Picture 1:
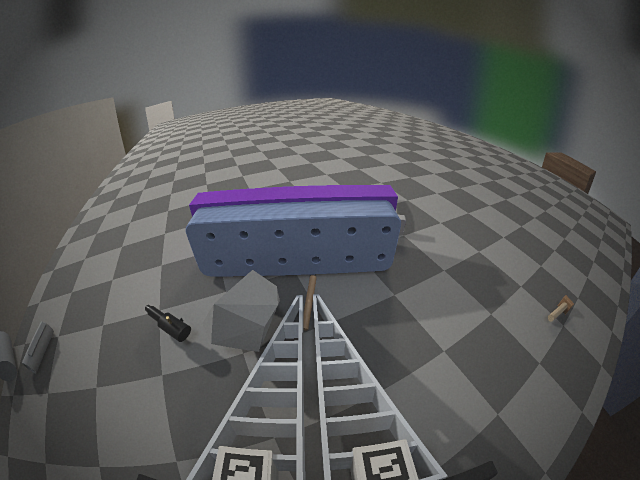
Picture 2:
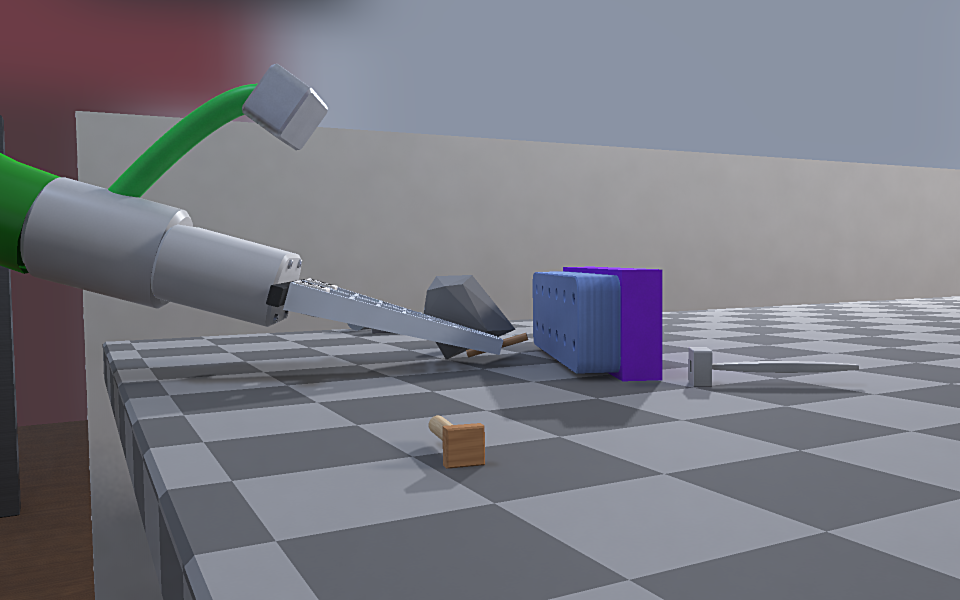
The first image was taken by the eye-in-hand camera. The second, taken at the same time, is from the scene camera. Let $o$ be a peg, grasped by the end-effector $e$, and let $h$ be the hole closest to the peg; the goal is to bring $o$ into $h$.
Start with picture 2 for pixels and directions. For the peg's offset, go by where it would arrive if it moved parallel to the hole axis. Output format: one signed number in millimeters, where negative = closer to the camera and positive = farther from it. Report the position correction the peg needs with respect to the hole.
-2
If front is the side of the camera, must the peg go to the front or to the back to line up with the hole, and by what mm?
To the front, 2 mm.
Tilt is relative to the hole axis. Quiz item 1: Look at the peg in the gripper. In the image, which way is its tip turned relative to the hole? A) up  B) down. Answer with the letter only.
A
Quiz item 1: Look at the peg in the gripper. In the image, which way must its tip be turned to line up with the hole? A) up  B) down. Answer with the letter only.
B
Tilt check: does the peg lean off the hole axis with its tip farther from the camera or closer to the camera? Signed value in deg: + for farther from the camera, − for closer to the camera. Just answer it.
-13
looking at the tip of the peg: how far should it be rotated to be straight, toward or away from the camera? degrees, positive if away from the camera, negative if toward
+13°
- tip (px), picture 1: (313, 277)
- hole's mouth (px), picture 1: (316, 260)
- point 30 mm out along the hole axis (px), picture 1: (318, 293)
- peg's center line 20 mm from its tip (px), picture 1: (308, 306)
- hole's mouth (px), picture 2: (556, 335)
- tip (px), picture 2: (527, 336)
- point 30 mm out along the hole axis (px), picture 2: (501, 337)
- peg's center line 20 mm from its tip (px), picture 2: (492, 346)
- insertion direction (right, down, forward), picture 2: [1.00, -0.02, 0.09]
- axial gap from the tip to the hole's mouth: 0.016 m
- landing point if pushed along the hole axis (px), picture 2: (555, 335)
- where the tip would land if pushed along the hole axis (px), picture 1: (312, 260)
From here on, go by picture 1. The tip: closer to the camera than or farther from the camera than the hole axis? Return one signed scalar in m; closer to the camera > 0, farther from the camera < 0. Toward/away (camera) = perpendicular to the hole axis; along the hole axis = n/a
0.000
